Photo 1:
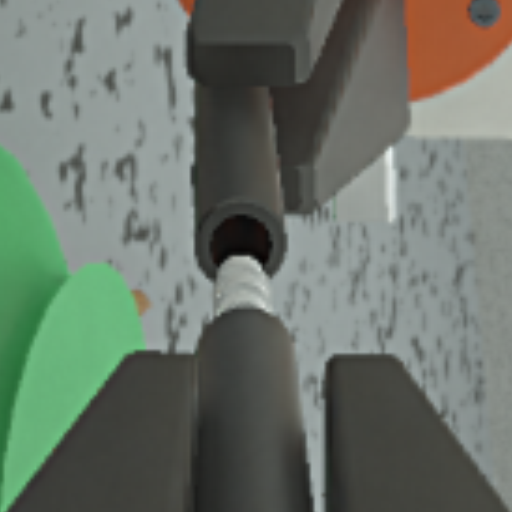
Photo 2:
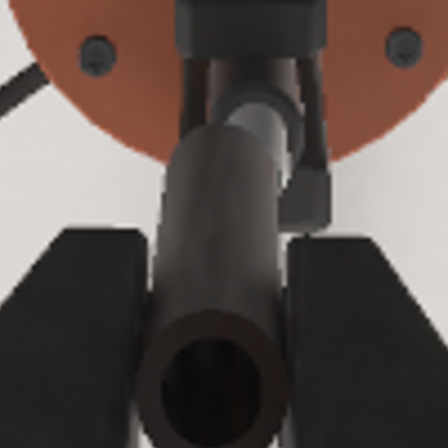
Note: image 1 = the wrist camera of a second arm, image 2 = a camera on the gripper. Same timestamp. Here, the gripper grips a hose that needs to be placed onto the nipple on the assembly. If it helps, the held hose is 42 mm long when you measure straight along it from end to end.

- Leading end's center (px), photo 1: (240, 246)
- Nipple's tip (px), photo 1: (240, 277)
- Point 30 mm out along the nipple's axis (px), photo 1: (232, 142)
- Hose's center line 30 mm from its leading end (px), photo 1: (232, 115)
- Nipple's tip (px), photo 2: (256, 179)
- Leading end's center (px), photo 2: (219, 180)
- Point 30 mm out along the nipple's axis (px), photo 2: (260, 315)
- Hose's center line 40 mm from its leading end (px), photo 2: (212, 379)
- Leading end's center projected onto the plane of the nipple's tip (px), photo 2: (219, 180)
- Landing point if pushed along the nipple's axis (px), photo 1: (240, 246)
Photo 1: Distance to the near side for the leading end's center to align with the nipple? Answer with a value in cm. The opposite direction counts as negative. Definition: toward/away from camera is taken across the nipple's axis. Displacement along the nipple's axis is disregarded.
-0.3
